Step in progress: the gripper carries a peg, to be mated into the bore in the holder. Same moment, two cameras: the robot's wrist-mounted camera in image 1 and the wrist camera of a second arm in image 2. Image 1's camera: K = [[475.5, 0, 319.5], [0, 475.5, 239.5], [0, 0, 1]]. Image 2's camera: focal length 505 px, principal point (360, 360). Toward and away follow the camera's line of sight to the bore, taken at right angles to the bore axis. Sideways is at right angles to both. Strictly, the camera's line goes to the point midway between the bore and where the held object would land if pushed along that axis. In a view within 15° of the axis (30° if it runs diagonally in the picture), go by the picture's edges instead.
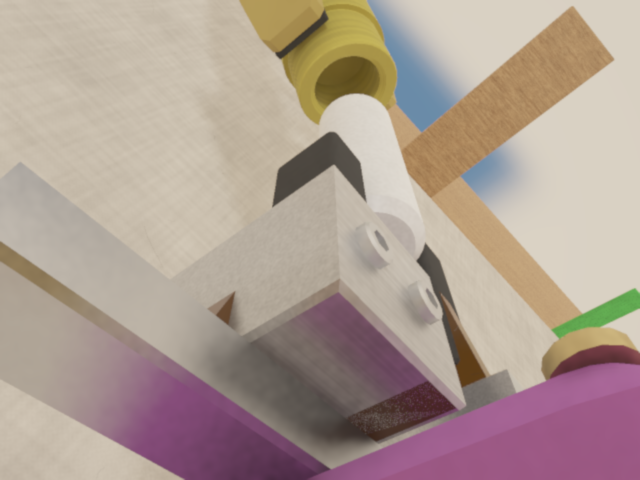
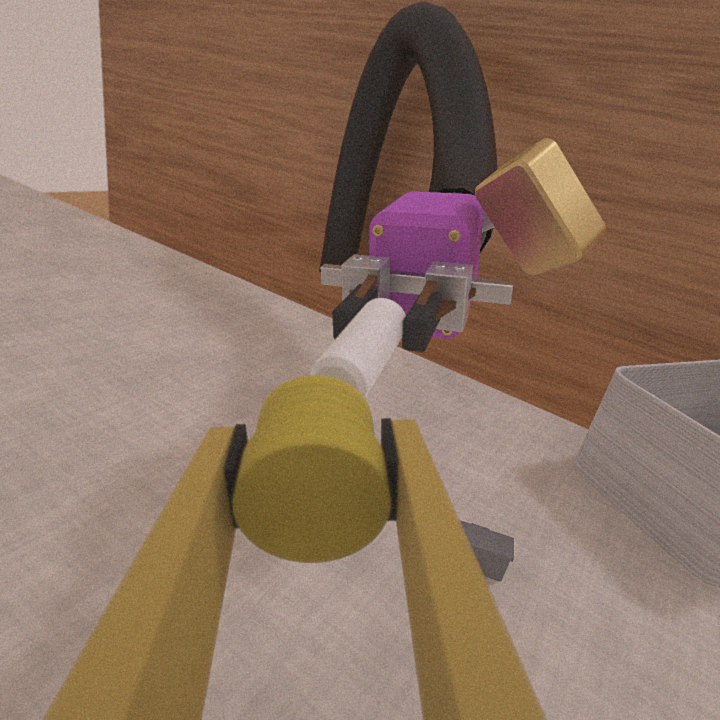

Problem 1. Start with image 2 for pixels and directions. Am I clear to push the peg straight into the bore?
No. Swing the peg's rear end 21.7° left, pivoting on its tip. Move the peg 5.2 mm left and 0.8 mm closer to the camera. Then push it straight in.
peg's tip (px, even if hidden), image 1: (354, 126)
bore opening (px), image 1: (348, 89)
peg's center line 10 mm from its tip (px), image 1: (356, 142)
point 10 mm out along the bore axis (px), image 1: (357, 111)
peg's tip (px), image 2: (335, 387)
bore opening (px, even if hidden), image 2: (316, 423)
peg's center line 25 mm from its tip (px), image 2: (362, 350)
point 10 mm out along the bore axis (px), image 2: (316, 402)
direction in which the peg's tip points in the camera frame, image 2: [-0.32, 0.45, -0.83]
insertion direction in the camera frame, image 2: [0.05, 0.46, -0.88]
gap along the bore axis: 19.9 mm
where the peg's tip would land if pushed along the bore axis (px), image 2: (336, 426)
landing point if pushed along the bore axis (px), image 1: (335, 81)
